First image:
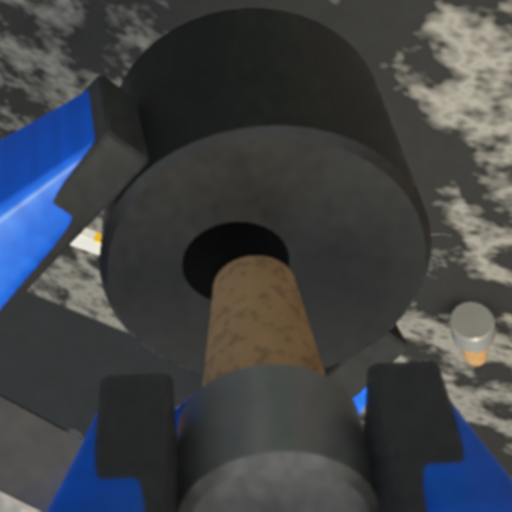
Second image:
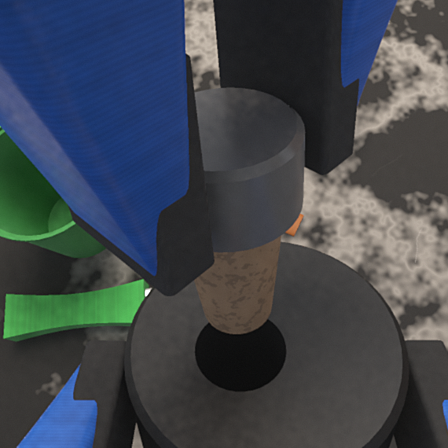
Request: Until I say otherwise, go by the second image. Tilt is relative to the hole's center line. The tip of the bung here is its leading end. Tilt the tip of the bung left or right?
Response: Left

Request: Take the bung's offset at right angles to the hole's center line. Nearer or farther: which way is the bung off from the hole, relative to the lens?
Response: Farther

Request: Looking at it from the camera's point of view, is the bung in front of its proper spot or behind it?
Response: behind

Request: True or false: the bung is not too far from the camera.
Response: False
